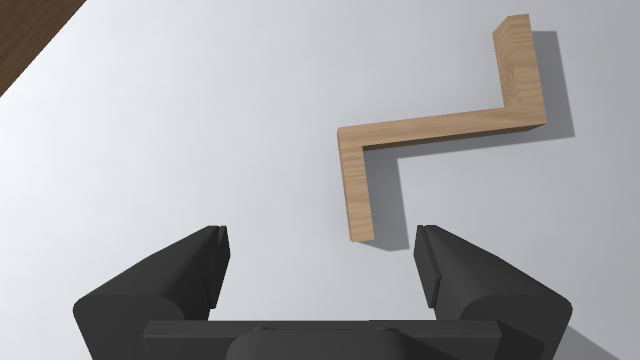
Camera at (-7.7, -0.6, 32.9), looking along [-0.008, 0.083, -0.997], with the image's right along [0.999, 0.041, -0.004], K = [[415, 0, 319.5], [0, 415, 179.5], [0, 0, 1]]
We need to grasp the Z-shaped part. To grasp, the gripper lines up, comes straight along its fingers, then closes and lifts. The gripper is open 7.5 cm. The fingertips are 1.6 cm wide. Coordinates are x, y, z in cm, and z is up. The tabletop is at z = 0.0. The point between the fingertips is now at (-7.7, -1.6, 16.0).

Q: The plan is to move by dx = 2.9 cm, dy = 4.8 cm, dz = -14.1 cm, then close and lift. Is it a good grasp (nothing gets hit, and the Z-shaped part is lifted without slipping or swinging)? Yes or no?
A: Yes

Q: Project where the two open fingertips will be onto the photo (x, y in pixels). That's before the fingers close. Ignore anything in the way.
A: (313, 165) and (413, 165)

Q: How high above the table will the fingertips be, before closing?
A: 1.9 cm

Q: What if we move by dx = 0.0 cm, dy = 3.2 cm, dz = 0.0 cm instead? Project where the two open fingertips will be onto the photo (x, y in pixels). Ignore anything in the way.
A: (233, 161) and (416, 160)

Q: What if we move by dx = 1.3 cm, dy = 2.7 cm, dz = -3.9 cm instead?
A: (275, 182) and (425, 181)
